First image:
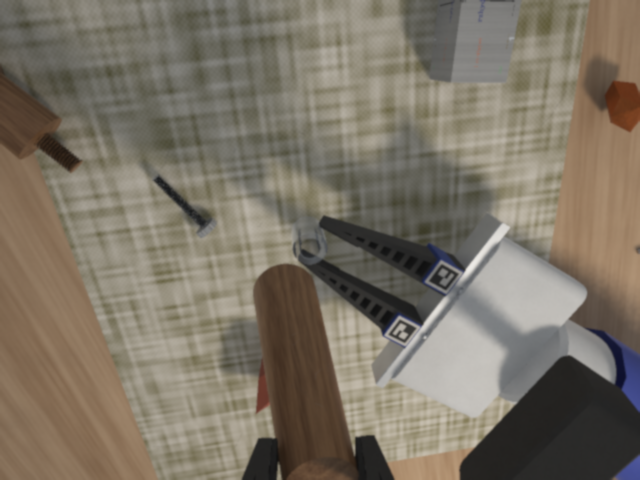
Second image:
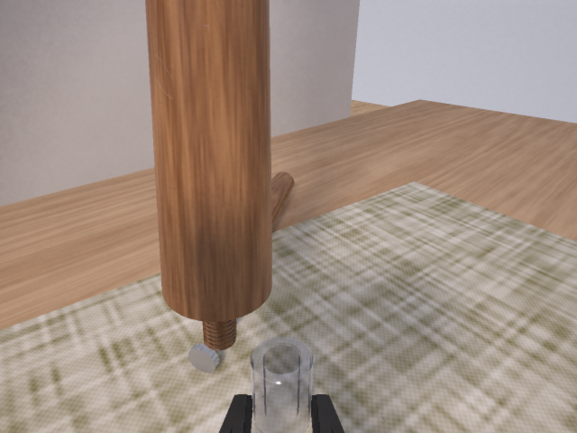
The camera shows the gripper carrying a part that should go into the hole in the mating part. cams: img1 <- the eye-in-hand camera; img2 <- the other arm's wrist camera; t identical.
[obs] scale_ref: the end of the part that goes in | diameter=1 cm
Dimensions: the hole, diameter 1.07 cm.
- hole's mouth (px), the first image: (310, 248)
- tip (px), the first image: (280, 272)
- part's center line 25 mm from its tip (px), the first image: (285, 296)
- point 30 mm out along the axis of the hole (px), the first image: (314, 276)
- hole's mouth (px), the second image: (281, 357)
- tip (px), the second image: (220, 338)
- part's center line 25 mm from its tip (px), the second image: (217, 271)
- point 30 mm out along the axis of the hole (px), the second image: (281, 268)
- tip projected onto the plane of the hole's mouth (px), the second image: (220, 340)
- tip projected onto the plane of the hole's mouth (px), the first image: (280, 271)
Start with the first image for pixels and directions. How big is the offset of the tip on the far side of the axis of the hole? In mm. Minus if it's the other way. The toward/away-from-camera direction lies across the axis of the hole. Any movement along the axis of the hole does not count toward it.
11.7
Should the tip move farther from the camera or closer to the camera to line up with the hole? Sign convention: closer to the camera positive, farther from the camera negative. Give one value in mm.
11.7
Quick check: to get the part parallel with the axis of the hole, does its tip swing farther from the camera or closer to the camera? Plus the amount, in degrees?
1 degree closer
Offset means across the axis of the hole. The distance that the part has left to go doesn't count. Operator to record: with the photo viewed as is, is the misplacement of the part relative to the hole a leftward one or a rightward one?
Leftward
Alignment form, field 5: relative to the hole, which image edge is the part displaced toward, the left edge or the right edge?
Left edge
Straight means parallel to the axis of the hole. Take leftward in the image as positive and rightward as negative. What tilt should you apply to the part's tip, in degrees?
-5°
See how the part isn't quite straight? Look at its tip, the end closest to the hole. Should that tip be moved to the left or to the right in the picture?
Right
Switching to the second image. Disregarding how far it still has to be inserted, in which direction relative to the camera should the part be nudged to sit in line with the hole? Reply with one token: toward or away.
toward
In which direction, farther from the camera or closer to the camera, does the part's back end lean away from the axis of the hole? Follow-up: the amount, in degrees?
4 degrees closer
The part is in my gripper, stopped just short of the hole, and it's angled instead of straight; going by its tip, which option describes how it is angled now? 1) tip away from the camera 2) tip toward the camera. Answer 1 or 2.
1
